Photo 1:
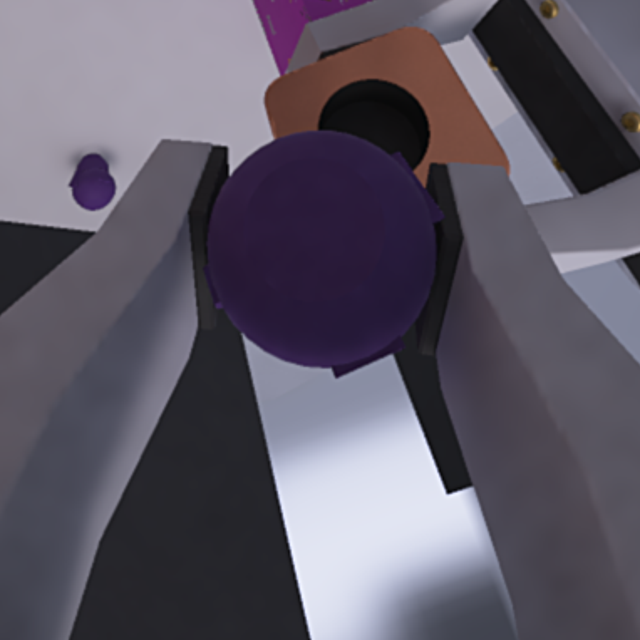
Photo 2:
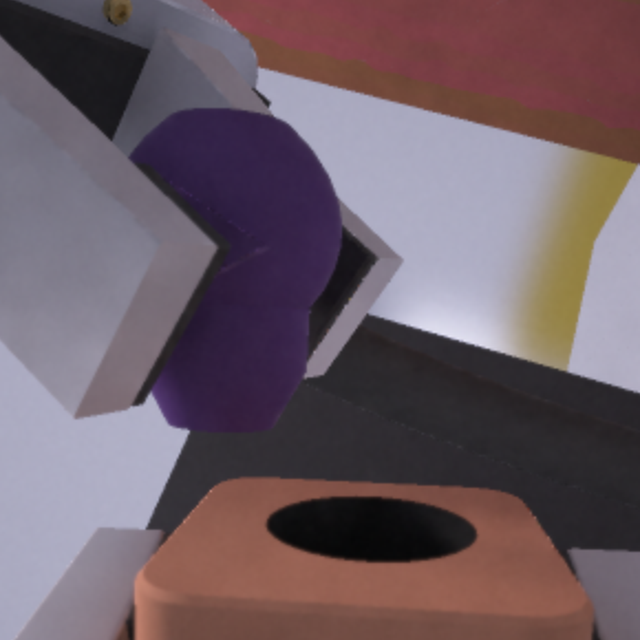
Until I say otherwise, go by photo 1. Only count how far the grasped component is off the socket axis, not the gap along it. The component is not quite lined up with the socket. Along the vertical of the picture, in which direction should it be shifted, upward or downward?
Upward
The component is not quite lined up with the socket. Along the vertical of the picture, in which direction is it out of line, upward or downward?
Downward
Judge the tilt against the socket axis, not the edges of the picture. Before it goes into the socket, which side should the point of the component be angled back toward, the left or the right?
It should be angled back toward the left.
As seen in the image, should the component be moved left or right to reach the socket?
Right
